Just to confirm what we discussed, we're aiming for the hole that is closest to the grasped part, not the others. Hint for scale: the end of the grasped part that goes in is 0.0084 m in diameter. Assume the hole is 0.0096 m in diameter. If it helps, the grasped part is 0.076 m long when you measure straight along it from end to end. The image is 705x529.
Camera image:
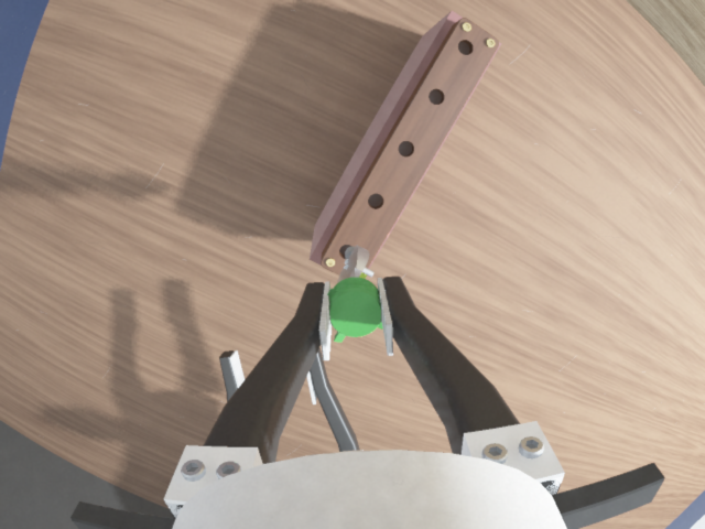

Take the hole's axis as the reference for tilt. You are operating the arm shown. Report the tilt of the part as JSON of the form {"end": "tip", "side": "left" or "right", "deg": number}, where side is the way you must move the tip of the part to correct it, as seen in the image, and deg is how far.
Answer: {"end": "tip", "side": "left", "deg": 2}
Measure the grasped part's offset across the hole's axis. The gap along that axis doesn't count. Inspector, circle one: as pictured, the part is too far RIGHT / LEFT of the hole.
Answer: Right
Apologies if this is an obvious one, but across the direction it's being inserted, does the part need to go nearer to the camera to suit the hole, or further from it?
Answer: further
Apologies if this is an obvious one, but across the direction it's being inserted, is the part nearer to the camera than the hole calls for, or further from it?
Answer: nearer
